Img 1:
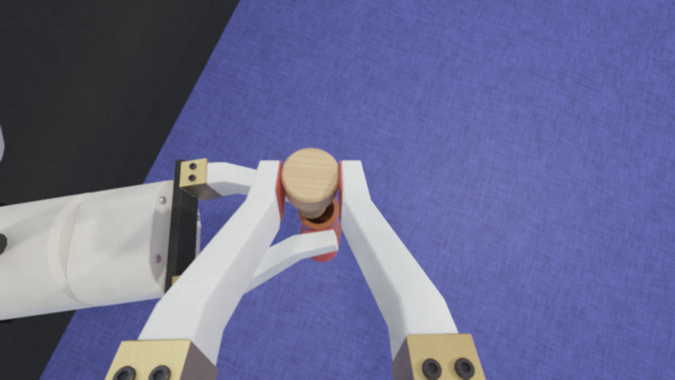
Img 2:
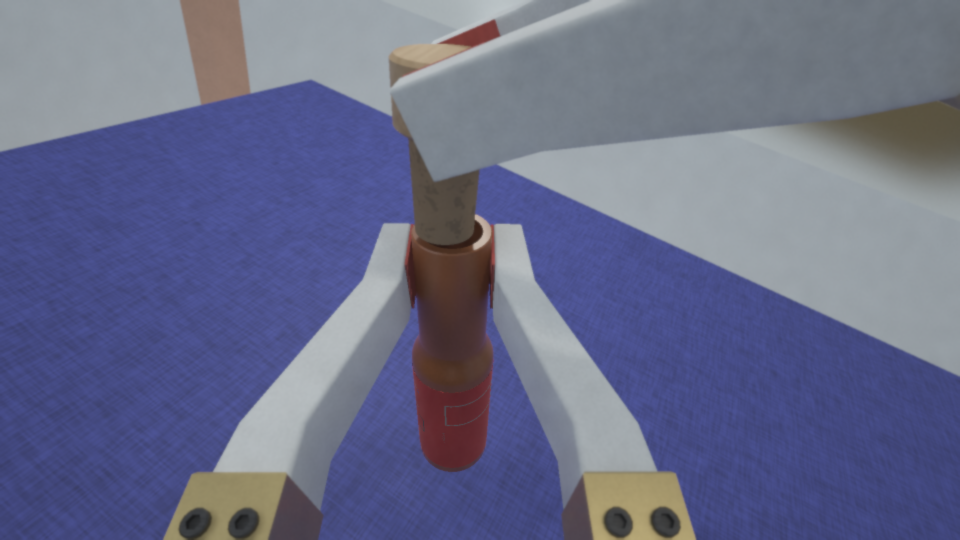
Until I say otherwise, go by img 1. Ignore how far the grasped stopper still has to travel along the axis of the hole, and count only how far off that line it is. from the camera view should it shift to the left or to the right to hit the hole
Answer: to the right

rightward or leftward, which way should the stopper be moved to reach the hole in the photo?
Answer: rightward

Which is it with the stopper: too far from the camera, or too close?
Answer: Too far from the camera, 2 mm.

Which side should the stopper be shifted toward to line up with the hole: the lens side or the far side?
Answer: the lens side

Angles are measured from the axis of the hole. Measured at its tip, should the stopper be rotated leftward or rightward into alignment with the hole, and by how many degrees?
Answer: Rightward, 2°
